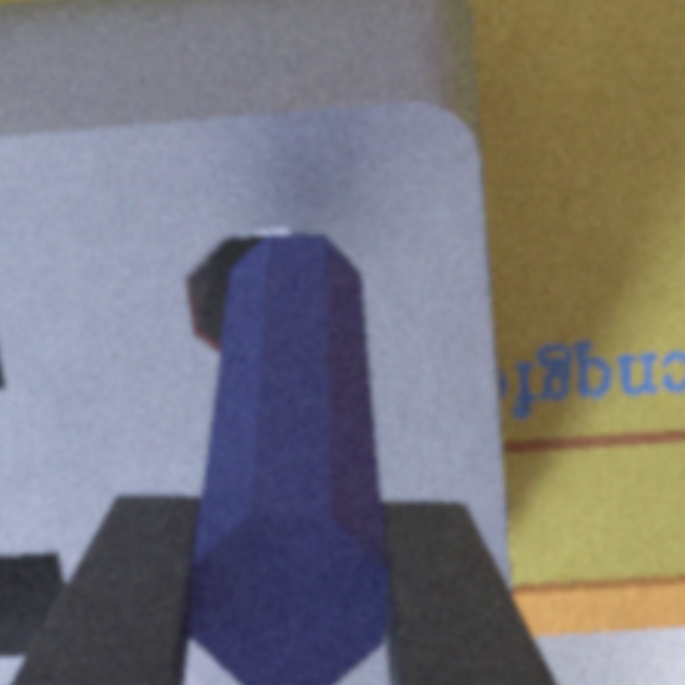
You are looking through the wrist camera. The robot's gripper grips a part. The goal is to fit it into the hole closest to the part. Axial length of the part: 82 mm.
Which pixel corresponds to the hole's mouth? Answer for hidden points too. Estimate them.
(263, 301)
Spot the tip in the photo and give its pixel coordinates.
(295, 296)
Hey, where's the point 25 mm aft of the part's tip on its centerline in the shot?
(294, 366)
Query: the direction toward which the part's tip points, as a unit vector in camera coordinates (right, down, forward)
[0.01, -0.34, 0.94]
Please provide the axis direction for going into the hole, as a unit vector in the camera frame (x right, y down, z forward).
[0.06, -0.50, 0.87]
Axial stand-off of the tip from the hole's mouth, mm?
13 mm
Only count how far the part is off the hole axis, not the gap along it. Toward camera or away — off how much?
8 mm toward the camera.
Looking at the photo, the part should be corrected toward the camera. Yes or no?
No
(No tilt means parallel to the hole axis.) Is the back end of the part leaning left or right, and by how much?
Right, 2°
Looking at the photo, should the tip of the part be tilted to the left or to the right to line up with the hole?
To the right.
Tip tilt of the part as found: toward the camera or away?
As found, the tip is tilted 10° away from the camera.
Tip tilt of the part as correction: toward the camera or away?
As correction, the tip should be tilted 10° toward the camera.
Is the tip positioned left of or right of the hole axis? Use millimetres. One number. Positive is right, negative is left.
4
